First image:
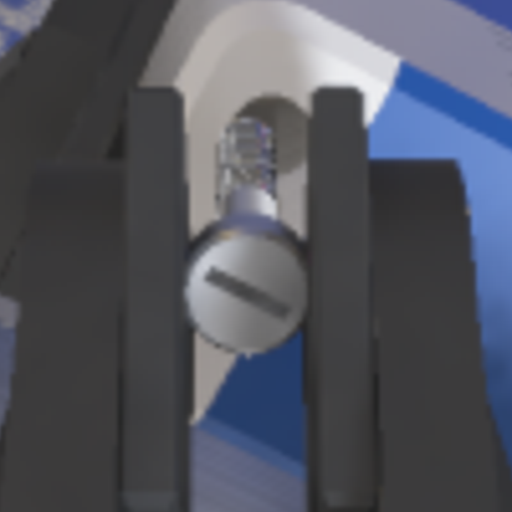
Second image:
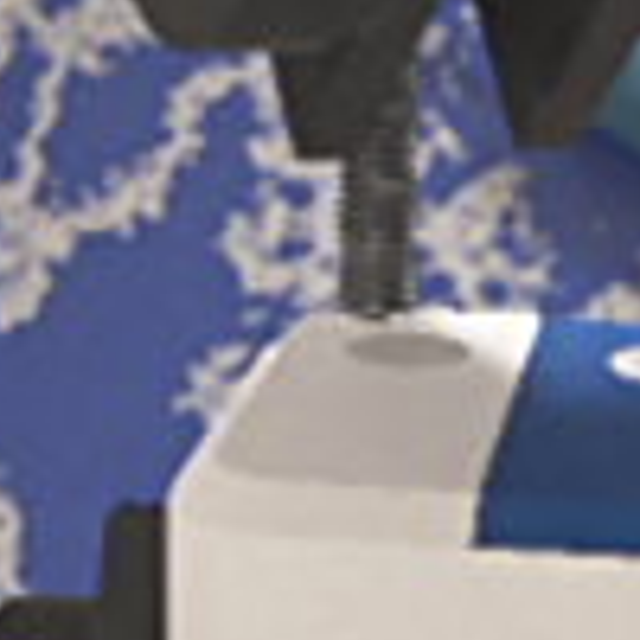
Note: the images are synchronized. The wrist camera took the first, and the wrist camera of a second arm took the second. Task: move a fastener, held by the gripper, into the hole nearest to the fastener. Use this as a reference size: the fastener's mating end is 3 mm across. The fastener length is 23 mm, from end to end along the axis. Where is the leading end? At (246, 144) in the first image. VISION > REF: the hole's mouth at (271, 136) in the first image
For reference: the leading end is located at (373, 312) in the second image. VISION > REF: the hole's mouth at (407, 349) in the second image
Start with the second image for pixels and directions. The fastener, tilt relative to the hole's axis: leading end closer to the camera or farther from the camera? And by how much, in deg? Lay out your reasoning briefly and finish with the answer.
Leading end at (373, 312)
10 mm back along its center line: (379, 32)
If it were straight, that would be at (379, 32)
The difference has a component of 0.0 px farther from the camera
At about 4.99 px/mm, that's 0.0 / 4.99 = 0.0 mm
Its tail end leans asin(0.0 / 10) = 0° that way
Answer: 0 degrees
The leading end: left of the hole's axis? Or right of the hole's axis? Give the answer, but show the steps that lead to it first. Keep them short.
Leading end at (373, 312), hole at (407, 349)
Gap along the axis ≈ 1.5 mm
Pushed straight in, it lands at (373, 352)
Its miss has a component of 34.3 px left
Scale that way ≈ 28.17 px/mm
Offset = 34.3 / 28.17 = 1.2 mm
Answer: Left
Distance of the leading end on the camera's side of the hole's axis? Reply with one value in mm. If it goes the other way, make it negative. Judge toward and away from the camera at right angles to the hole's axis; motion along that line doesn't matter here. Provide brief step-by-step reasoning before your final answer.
The second image: leading end at (373, 312), hole at (407, 349)
The first image: leading end at (246, 144), hole at (271, 136)
Let g be the gap along the axis, d the offset away from the second image's camera, and s the offset to the right in the second image
s ≈ -1.2 mm
In the second image it looks 1.3 mm out along the axis: 0.96 g + 0.28 d = 1.3
In the first image it looks 0.4 mm out along the axis: 0.27 g - 0.88 d + 0.38 s = 0.4
Solving: g = 1.5 mm, d = -0.5 mm
Answer: 0.5
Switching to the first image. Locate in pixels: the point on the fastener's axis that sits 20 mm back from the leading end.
(247, 268)
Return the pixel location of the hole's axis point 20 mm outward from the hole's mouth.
(276, 257)
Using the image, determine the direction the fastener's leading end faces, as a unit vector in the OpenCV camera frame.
[0.01, -0.19, 0.98]
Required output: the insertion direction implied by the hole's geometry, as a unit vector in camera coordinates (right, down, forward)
[0.01, -0.19, 0.98]
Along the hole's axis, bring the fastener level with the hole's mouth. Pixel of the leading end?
(246, 136)
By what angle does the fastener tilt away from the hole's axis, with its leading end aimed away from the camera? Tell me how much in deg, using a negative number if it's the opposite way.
0
